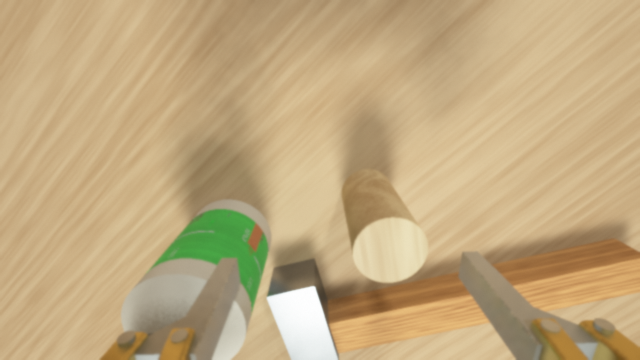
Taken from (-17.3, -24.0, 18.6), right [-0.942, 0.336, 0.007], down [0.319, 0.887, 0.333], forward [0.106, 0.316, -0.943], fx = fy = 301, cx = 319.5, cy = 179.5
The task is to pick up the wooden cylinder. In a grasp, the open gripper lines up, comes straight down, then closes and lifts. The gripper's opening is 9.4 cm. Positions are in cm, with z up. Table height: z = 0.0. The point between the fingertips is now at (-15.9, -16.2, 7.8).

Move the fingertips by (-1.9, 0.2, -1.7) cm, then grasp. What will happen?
It's held firmly, and lifts cleanly.

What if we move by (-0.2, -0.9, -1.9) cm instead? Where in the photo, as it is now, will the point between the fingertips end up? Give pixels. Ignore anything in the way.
(343, 226)

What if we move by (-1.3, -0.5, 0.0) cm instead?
(374, 249)

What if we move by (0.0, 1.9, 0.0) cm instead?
(362, 301)

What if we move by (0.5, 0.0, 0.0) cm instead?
(337, 271)
